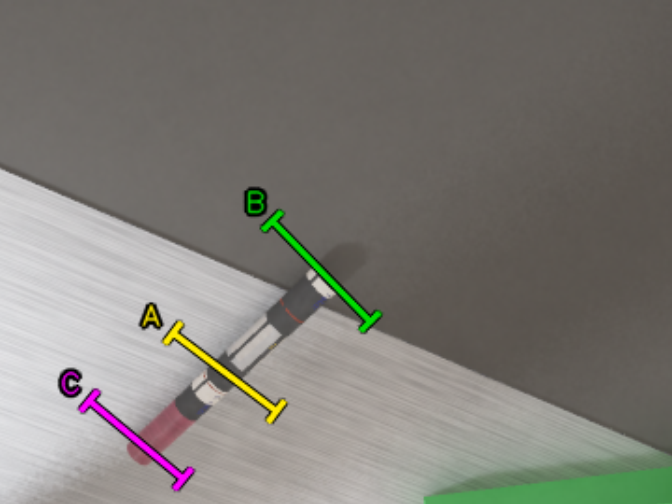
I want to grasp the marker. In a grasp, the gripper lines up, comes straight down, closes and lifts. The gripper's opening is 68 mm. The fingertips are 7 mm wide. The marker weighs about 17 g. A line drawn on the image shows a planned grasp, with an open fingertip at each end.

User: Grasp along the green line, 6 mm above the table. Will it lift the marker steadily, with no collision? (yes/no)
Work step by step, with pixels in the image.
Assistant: Open fingertips: (272, 221) and (370, 321)
Way in: clear.
The fingers overlap it by 10 mm from their tips.
Width at the pads: 15 mm
Once gripped, the pads press on it head-on.
Weight: about 17 g
Center of mass: (224, 373), 70 mm horizontally from the middle of where it's gripped
The pads can hold that.
Answer: yes
